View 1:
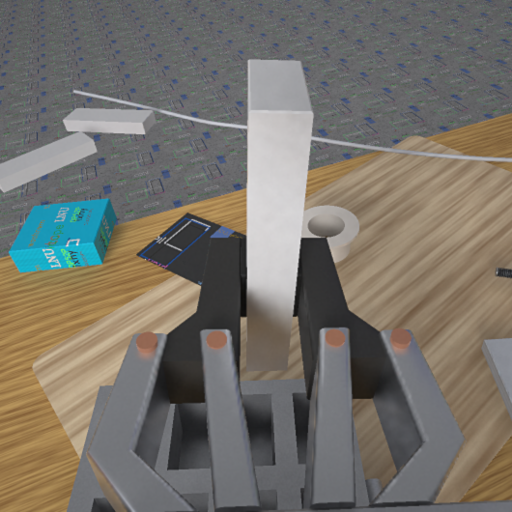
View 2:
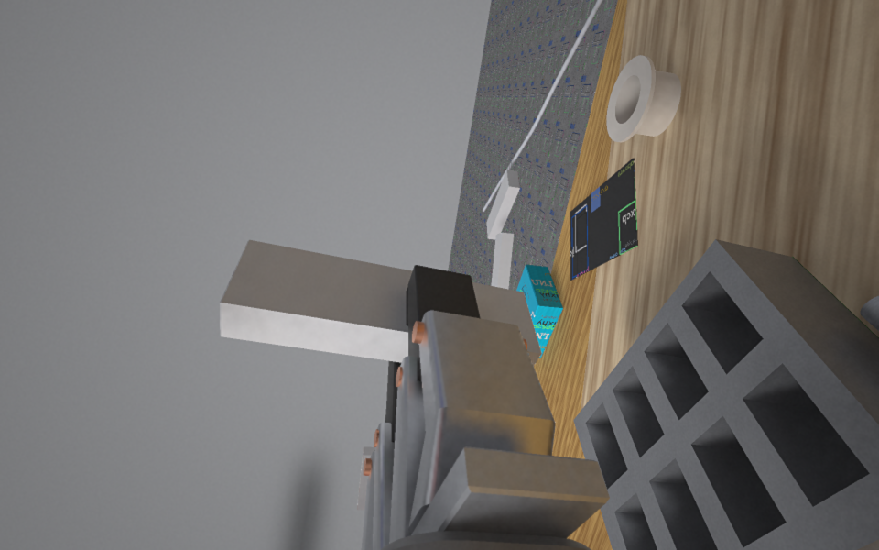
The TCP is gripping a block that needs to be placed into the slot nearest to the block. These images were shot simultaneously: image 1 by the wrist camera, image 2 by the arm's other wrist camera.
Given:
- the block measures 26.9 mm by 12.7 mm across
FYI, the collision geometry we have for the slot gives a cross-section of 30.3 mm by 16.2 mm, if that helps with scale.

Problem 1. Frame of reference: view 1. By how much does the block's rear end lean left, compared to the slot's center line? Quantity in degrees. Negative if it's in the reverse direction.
-1
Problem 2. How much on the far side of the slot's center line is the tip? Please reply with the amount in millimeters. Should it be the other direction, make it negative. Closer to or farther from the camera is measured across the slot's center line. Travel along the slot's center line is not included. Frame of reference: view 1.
1.0
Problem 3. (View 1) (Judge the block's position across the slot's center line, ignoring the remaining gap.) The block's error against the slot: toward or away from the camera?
Away
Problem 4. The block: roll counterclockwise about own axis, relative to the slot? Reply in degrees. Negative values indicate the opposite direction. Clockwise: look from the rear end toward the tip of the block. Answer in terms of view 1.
0
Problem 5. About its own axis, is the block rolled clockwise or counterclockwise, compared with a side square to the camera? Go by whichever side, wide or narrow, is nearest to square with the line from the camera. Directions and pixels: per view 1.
Counterclockwise
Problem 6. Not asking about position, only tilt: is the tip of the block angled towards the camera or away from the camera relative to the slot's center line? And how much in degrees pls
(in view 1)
Away, 1°
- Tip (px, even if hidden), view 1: (265, 336)
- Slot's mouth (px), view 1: (253, 428)
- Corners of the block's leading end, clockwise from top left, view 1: (247, 306), (280, 305), (285, 370), (247, 370)
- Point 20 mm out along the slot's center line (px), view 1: (253, 401)
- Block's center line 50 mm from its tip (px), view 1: (271, 220)
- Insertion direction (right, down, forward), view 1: [-0.03, 0.78, 0.62]
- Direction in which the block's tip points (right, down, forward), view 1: [-0.05, 0.77, 0.64]
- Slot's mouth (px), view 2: (673, 369)
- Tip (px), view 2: (524, 334)
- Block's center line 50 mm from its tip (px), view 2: (371, 308)
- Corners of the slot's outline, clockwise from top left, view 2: (667, 322), (708, 391), (678, 420), (644, 351)
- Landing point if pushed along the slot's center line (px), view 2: (678, 359)
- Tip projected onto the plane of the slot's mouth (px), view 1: (264, 425)
